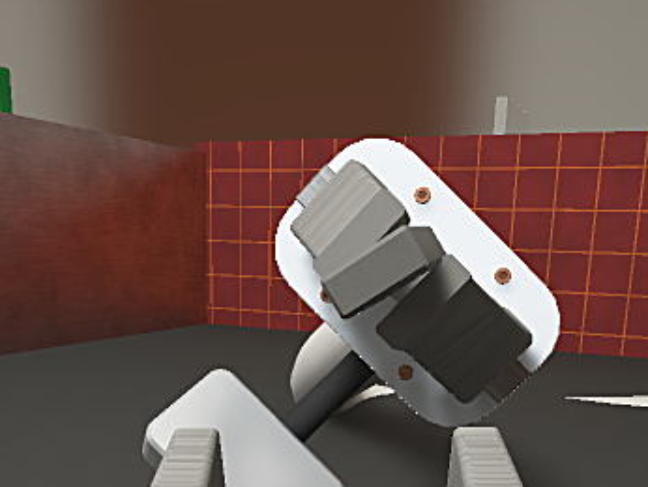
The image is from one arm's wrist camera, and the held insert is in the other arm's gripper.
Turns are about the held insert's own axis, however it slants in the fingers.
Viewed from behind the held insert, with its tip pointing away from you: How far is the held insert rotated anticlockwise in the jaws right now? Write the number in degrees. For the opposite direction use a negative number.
14
